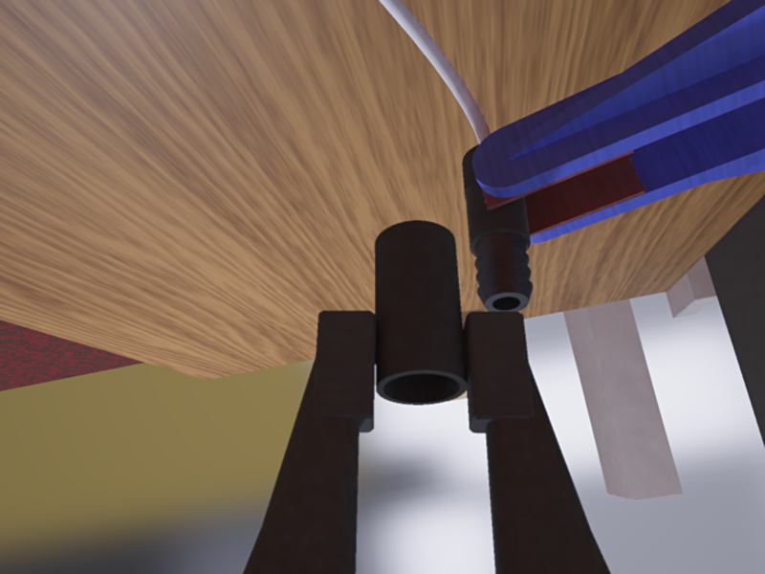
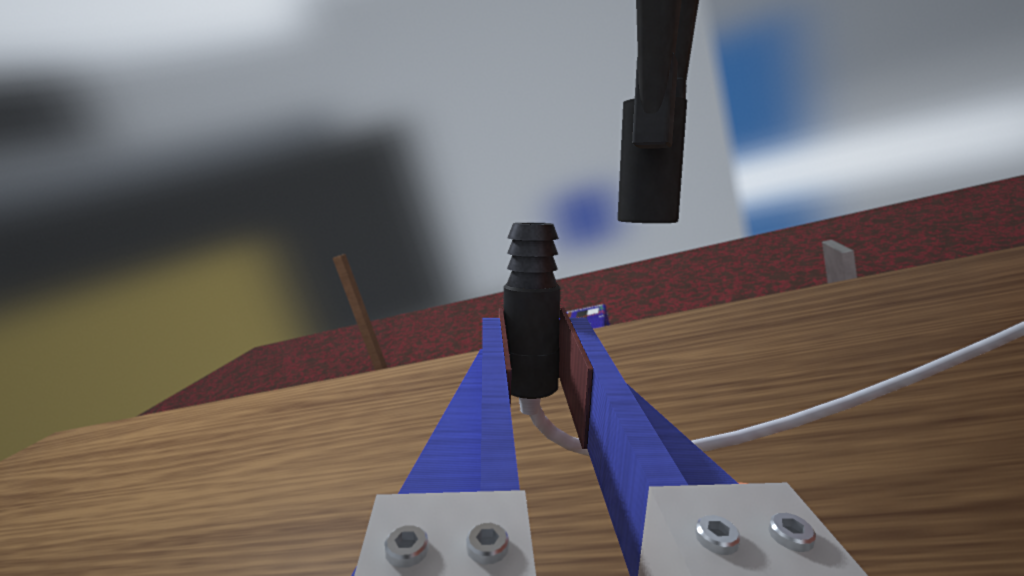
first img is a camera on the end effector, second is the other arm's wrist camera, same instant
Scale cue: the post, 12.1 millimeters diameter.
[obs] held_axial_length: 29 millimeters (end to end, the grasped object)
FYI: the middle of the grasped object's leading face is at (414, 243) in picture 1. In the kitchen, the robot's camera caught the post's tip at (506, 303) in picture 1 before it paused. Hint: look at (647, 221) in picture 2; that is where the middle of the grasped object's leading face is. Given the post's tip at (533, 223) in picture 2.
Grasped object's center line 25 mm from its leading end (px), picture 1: (420, 368)
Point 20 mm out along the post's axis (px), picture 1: (516, 391)
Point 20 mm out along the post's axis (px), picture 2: (534, 133)
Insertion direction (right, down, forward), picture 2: [-0.01, 0.98, 0.19]
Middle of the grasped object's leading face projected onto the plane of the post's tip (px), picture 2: (647, 222)
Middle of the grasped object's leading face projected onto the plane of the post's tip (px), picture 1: (414, 242)

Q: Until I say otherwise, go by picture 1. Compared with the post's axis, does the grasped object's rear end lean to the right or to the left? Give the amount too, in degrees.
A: Right, 1°

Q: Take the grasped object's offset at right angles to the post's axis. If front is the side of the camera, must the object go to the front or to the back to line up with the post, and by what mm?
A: To the back, 26 mm.

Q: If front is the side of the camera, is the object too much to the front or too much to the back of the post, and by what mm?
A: Too much to the front, 26 mm.
